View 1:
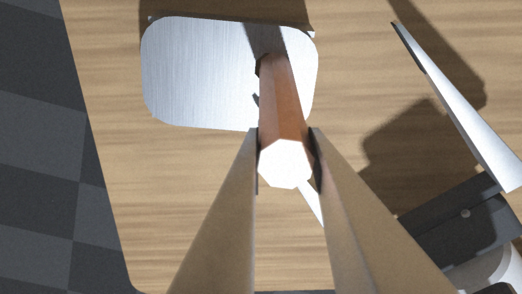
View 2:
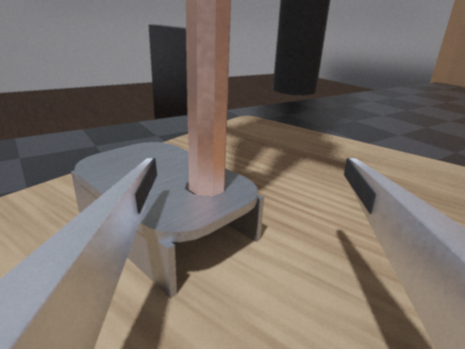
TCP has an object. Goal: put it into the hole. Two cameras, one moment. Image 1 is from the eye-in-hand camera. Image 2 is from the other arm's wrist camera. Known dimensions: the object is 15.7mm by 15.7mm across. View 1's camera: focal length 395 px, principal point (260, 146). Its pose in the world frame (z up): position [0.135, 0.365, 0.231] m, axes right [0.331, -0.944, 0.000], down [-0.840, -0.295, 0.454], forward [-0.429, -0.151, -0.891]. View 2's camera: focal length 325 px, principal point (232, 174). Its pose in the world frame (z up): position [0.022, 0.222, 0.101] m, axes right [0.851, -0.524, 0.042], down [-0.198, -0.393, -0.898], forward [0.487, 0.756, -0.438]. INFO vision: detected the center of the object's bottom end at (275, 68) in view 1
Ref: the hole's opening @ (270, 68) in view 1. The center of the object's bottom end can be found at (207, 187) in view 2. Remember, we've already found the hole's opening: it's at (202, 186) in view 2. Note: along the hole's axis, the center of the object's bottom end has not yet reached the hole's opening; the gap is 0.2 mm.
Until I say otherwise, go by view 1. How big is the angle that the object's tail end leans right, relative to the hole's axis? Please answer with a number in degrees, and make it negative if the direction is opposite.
0
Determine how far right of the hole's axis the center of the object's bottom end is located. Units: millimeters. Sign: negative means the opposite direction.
3
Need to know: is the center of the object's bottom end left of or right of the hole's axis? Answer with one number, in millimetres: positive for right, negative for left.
3
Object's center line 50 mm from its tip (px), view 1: (278, 101)
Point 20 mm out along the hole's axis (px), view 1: (271, 80)
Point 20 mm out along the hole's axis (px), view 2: (202, 145)
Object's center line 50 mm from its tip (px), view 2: (208, 75)
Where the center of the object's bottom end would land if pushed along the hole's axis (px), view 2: (207, 187)
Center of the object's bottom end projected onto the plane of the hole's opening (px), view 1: (275, 68)
